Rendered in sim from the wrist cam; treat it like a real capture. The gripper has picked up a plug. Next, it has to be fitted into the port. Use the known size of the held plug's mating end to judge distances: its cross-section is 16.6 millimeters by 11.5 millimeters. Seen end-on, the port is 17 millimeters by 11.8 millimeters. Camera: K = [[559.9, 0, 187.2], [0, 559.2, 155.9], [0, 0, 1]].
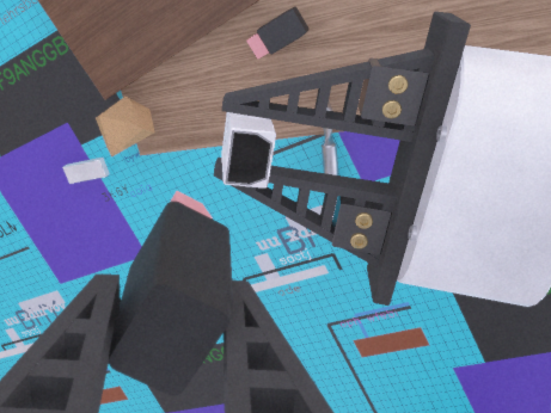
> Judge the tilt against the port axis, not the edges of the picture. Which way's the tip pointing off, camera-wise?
Away from the camera.

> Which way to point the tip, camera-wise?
Toward the camera.

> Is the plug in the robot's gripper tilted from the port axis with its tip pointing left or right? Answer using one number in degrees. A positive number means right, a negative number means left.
1

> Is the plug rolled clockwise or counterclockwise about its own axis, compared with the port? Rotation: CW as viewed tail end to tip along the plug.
Clockwise

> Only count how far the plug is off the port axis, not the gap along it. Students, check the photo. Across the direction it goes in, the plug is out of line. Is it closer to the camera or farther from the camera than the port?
Closer

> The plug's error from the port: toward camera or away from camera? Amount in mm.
Toward camera, 3 mm.
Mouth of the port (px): (249, 159)
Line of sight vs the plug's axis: 27°
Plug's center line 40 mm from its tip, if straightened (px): (172, 344)
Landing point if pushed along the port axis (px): (187, 154)
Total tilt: 3°
